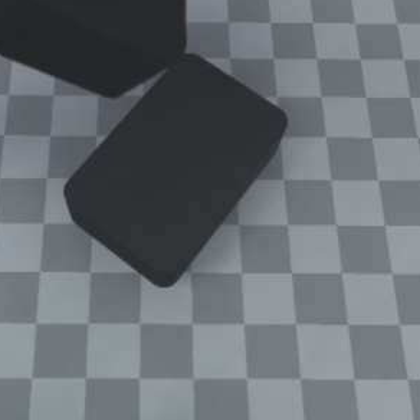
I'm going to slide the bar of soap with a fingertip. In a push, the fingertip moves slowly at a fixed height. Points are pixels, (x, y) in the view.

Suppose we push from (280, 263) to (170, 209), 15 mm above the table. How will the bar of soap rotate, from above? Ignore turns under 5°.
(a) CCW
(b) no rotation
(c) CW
c
